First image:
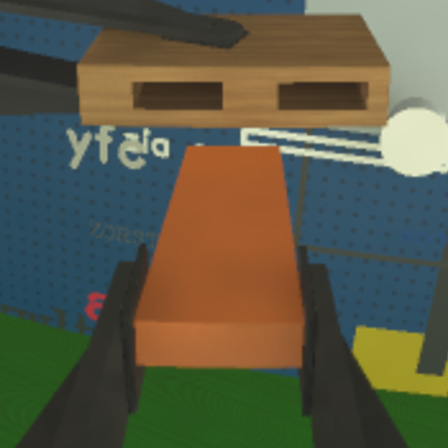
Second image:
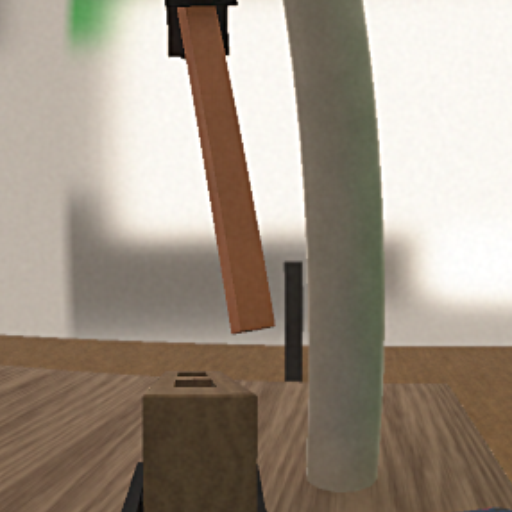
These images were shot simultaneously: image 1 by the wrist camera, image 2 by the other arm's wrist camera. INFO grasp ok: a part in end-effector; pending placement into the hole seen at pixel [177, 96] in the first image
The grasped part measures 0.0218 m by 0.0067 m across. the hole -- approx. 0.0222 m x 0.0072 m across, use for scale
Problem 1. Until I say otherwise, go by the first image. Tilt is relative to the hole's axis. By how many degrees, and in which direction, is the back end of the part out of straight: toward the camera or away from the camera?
8°, toward the camera

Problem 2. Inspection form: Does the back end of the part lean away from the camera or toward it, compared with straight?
The back end leans 8° toward the camera.

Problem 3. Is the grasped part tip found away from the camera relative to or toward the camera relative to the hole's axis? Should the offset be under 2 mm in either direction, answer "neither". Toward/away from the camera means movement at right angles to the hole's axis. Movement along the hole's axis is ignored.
Away

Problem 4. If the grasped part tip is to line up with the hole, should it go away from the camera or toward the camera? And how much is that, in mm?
Toward, 10 mm

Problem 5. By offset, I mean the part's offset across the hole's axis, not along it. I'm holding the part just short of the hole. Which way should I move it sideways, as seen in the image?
Left.

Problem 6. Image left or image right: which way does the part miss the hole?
Image right

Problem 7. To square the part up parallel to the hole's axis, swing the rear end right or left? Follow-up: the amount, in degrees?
Right, 1 degree

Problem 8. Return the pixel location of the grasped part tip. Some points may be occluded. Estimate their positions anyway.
(233, 159)

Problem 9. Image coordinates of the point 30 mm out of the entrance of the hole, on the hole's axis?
(165, 144)

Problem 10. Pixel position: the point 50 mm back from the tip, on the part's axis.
(227, 236)

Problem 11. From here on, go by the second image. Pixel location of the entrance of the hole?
(194, 383)

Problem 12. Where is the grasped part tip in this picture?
(251, 331)

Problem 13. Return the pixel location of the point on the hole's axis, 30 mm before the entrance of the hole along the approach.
(193, 222)

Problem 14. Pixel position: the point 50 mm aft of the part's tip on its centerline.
(214, 112)

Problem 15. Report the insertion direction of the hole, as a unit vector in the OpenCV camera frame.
[0.01, 0.99, -0.12]

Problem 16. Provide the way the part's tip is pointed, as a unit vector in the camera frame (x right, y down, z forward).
[0.15, 0.98, -0.11]

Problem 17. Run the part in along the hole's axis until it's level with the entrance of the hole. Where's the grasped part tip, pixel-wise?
(251, 378)

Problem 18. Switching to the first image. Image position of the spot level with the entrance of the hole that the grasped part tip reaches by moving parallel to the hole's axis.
(234, 142)
